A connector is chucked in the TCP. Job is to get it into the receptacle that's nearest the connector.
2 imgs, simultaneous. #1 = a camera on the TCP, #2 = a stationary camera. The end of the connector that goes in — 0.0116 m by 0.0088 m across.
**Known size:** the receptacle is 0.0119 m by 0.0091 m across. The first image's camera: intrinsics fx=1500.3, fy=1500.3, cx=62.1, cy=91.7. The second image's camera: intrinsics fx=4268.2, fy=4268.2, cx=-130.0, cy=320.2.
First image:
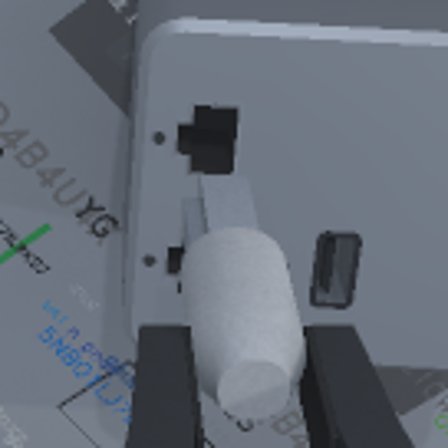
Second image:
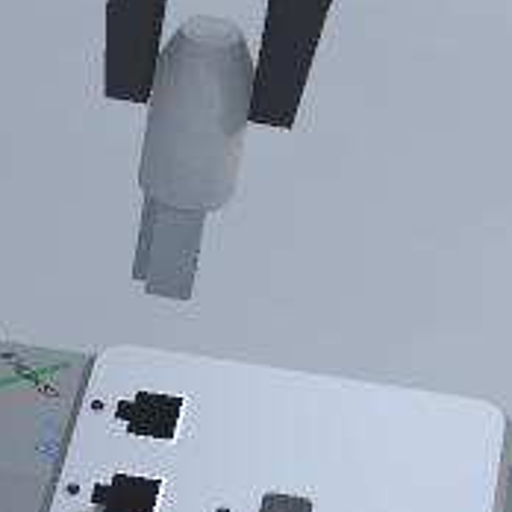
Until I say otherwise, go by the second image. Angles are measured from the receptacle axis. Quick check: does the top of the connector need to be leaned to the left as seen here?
Yes.
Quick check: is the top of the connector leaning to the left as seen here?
No.
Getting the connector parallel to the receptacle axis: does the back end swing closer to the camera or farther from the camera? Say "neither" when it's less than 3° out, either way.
neither
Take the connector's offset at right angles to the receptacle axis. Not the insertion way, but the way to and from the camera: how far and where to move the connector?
1.0 mm closer to the camera
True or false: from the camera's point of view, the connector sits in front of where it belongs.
False
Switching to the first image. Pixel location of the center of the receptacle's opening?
[213, 140]
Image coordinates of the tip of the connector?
[221, 211]
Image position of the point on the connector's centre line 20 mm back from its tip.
[236, 292]
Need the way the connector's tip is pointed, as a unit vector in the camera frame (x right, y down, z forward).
[0.00, -0.45, 0.89]
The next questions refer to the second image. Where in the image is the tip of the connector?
[170, 277]
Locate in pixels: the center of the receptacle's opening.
[154, 415]
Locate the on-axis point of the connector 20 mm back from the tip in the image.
[191, 157]
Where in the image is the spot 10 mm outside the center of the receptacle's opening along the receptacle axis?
[161, 357]
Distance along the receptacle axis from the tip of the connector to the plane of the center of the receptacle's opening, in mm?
22.9 mm
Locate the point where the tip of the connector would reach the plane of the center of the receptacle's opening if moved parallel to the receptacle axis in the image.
[156, 411]
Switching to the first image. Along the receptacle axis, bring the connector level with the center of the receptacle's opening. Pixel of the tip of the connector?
[214, 134]
